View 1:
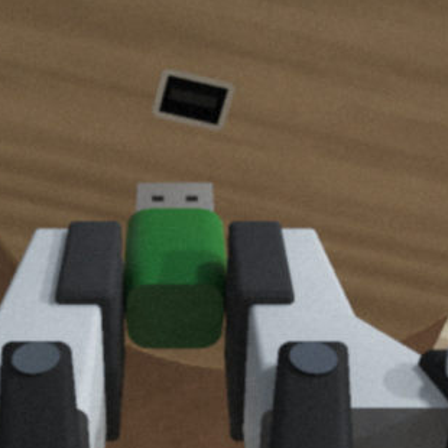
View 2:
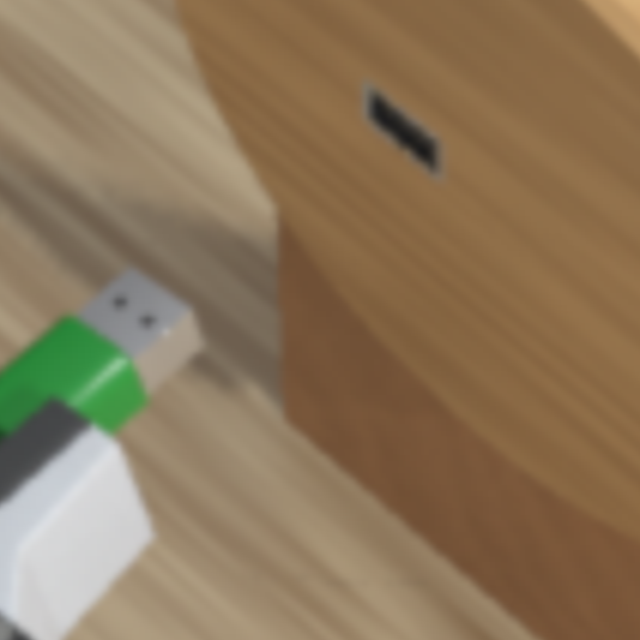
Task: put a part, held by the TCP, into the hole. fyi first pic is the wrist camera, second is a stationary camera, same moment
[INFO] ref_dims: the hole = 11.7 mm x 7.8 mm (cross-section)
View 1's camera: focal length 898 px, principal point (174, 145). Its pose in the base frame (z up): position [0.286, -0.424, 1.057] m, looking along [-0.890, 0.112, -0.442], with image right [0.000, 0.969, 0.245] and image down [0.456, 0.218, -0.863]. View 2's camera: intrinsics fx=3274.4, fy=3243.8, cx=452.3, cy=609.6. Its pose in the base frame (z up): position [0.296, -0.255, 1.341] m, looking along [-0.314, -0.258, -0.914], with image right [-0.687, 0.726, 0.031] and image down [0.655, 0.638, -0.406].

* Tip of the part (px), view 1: (174, 203)
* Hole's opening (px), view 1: (193, 100)
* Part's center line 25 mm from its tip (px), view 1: (174, 305)
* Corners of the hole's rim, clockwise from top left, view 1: (168, 74), (228, 88), (217, 125), (158, 111)
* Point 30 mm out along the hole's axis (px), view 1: (196, 178)
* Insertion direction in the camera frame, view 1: [0.00, -0.46, 0.89]
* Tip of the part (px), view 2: (168, 305)
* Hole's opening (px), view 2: (403, 131)
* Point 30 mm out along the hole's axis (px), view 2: (233, 279)
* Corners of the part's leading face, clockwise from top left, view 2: (132, 265), (193, 308), (205, 344), (145, 302)
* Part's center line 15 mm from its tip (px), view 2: (79, 382)
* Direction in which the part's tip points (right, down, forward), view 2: [0.69, -0.65, 0.31]
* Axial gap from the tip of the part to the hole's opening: 38 mm
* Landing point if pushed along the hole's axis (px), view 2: (384, 118)
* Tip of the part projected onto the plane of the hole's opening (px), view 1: (174, 99)
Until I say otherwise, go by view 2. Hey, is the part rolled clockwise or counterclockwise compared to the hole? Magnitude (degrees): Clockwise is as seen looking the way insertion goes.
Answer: Counterclockwise, 14 degrees
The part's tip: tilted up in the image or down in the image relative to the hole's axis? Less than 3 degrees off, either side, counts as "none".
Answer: none
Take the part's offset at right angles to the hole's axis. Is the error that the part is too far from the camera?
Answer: Yes
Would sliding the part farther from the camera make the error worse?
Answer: Yes
